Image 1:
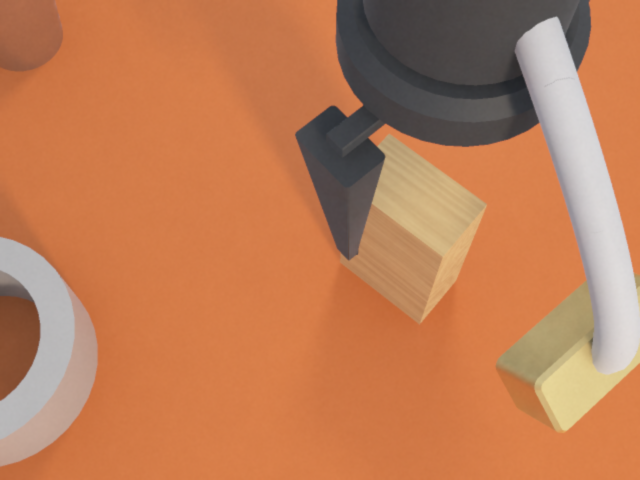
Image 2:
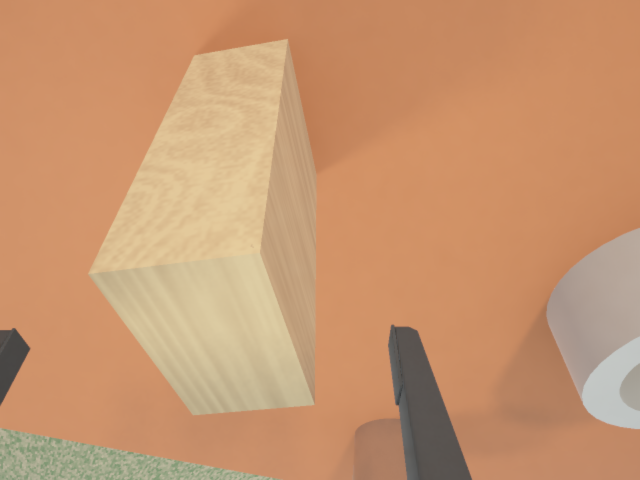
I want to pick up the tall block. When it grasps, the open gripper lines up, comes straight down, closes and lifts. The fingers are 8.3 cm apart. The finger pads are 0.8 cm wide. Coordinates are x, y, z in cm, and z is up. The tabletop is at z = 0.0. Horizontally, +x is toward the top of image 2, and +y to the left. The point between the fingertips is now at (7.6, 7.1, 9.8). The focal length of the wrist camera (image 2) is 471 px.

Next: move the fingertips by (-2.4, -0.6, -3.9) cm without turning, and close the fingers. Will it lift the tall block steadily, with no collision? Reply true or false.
true

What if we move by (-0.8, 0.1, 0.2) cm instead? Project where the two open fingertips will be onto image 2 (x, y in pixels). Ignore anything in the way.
(27, 365) and (381, 362)

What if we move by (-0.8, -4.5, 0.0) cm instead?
(225, 357) and (574, 354)

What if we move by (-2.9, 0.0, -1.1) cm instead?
(85, 365) and (374, 362)
